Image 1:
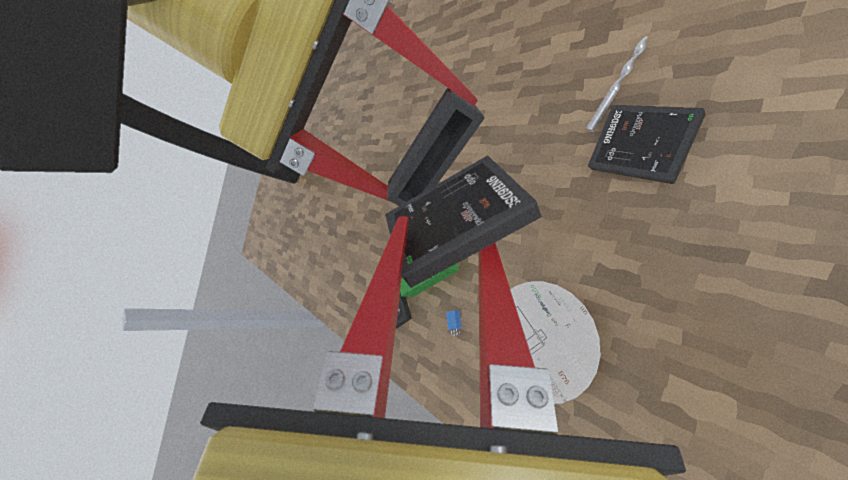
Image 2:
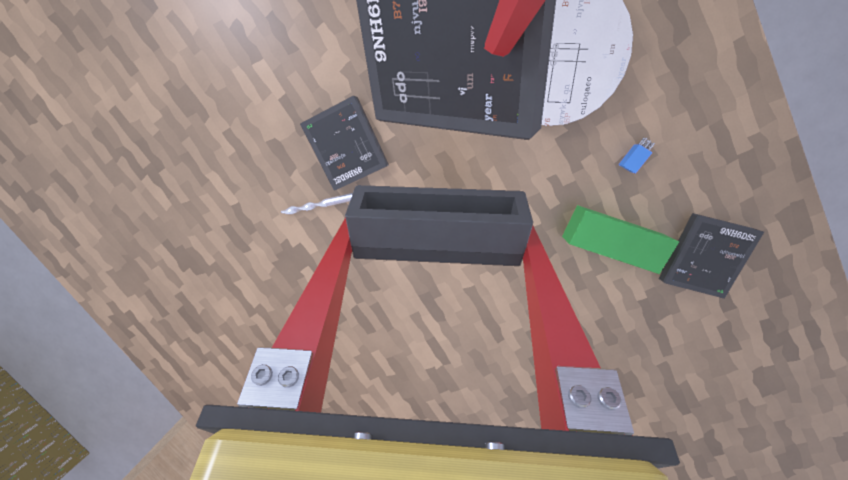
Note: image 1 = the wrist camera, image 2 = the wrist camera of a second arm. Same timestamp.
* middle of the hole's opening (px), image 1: (432, 161)
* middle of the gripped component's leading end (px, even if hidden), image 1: (438, 190)
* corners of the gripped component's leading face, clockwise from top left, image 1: (387, 213), (485, 157), (490, 167), (393, 222)
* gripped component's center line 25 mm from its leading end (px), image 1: (452, 214)
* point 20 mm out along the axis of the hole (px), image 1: (436, 175)
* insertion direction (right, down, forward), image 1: [-0.06, -0.57, 0.82]
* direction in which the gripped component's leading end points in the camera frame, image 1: [-0.20, -0.54, 0.82]
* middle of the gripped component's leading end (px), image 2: (449, 126)
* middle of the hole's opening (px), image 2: (438, 202)
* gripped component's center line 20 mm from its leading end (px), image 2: (447, 62)
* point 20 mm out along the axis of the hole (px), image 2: (440, 159)
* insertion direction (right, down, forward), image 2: [0.01, 0.73, 0.68]
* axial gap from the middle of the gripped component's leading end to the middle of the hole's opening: 32 mm
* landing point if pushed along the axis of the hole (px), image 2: (445, 200)
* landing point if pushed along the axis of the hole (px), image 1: (432, 166)
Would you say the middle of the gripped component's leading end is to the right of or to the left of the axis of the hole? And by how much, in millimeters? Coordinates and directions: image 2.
3 mm right
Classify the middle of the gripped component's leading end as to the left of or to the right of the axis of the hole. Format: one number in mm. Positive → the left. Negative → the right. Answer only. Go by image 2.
-3
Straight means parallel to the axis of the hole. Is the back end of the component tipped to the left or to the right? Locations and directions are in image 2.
left
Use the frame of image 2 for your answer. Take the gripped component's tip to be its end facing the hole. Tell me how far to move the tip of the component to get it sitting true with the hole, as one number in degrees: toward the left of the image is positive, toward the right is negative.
6°
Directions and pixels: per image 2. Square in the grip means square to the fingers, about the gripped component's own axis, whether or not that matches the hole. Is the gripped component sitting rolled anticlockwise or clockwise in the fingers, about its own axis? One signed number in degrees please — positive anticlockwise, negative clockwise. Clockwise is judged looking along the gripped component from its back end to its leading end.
28
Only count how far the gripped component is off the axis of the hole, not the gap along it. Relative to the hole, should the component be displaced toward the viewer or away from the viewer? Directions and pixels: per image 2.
Toward the viewer
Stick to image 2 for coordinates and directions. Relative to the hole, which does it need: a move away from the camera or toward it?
toward
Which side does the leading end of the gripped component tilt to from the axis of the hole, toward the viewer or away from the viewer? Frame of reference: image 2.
toward
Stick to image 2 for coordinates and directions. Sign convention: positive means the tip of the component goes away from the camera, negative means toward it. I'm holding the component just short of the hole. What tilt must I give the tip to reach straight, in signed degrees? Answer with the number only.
7
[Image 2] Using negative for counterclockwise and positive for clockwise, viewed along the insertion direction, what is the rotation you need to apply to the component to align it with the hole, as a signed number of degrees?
-30°
